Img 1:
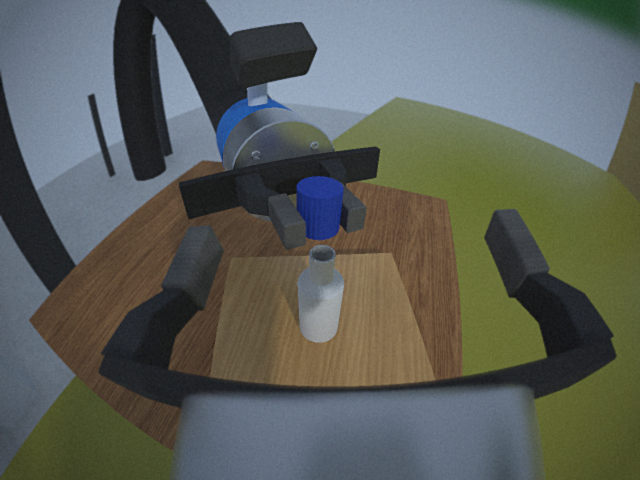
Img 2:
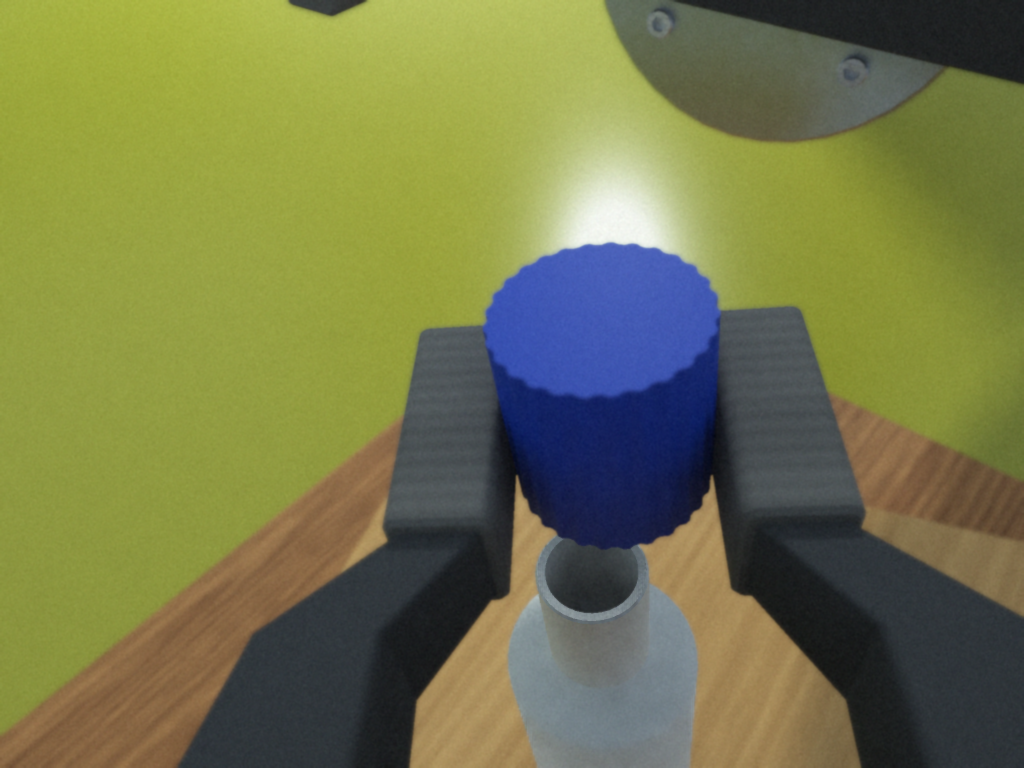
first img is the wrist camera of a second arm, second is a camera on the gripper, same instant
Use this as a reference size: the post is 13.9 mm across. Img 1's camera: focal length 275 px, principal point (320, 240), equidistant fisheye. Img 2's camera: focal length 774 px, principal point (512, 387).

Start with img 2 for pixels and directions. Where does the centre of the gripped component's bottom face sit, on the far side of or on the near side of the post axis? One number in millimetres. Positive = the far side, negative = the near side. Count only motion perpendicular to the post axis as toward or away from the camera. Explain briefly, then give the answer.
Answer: Img 2: leading end at (613, 467), post at (591, 570)
Img 1: leading end at (317, 226), post at (322, 253)
Let g be the gap along the axis, d the offset away from img 2's camera, and s the offset to the right in img 2
s ≈ 3.5 mm
In img 2 it looks 10.2 mm out along the axis: 0.51 g + 0.86 d - 0.03 s = 10.2
In img 1 it looks 12.3 mm out along the axis: 0.73 g - 0.59 d - 0.33 s = 12.3
Solving: g = 19.0 mm, d = 0.7 mm
Answer: +0.7

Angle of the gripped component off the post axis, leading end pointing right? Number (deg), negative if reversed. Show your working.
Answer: Leading end at (613, 467)
20 mm back along its center line: (599, 323)
If it were straight, that would be at (604, 323)
The difference has a component of 4.6 px left
At about 11.7 px/mm, that's 4.6 / 11.7 = 0.4 mm
Its top leans asin(0.4 / 20) = 1° that way, so its leading end points right
Answer: +1
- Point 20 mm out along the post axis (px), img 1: (324, 222)
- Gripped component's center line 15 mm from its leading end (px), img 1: (319, 199)
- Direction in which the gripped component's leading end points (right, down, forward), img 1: [-0.05, 0.77, 0.64]
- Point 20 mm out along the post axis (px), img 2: (579, 468)
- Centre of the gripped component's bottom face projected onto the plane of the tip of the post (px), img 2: (620, 563)
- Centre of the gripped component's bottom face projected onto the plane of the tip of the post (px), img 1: (316, 256)
